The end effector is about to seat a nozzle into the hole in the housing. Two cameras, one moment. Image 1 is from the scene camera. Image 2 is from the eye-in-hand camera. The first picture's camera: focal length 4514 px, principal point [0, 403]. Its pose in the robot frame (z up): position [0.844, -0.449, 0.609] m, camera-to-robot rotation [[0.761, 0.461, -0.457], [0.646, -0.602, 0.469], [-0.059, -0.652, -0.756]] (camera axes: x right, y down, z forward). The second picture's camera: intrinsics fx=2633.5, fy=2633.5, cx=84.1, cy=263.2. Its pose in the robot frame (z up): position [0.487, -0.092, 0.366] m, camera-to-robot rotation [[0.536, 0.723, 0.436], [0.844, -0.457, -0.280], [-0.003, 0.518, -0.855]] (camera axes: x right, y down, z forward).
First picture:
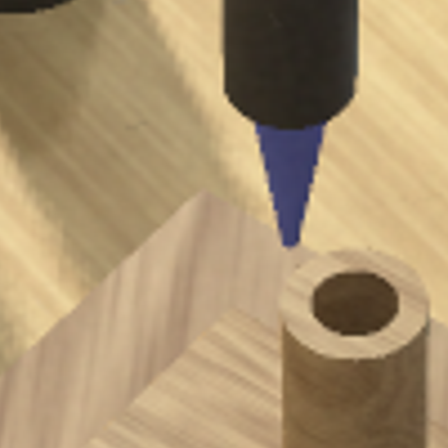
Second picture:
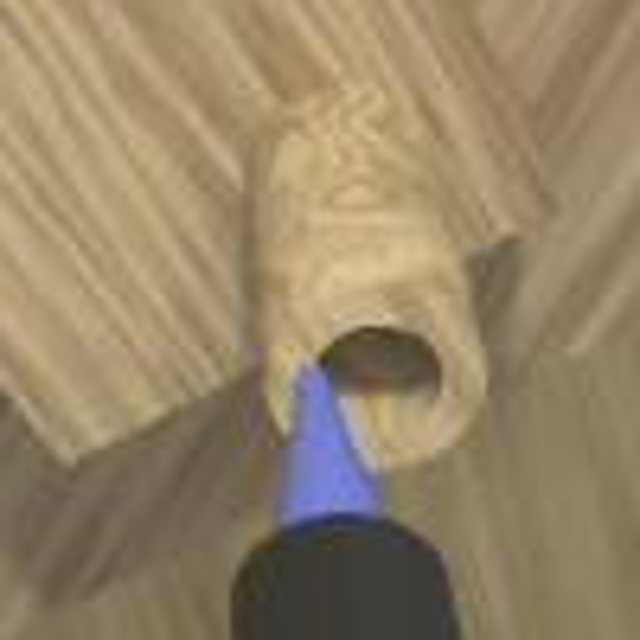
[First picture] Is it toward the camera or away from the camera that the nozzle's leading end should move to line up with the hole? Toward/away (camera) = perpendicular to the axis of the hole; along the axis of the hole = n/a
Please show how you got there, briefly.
The first picture: tip at [290, 241], hole at [354, 303]
The second picture: tip at [310, 374], hole at [376, 380]
Let g be the gap along the axis, d the offset away from the first picture's camera, and s the offset to the right in the first picture
s ≈ -8.2 mm
In the first picture it looks 7.9 mm out along the axis: 0.67 g + 0.74 d + 0.01 s = 7.9
In the second picture it looks -1.4 mm out along the axis: 0.56 g - 0.71 d + 0.42 s = -1.4
Solving: g = 8.1 mm, d = 3.5 mm
So: toward

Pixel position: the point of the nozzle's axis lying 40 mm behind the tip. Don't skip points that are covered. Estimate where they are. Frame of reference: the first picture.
[290, 20]

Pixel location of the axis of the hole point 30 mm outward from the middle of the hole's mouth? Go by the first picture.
[355, 141]

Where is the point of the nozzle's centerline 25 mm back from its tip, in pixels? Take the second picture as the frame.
[335, 563]

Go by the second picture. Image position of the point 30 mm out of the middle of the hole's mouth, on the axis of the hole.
[412, 597]

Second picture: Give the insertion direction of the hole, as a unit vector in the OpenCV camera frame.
[0.00, -0.52, 0.86]

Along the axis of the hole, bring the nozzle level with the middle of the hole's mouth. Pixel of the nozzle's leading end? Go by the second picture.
[303, 322]

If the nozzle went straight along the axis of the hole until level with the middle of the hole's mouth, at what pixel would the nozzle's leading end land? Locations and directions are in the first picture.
[290, 284]
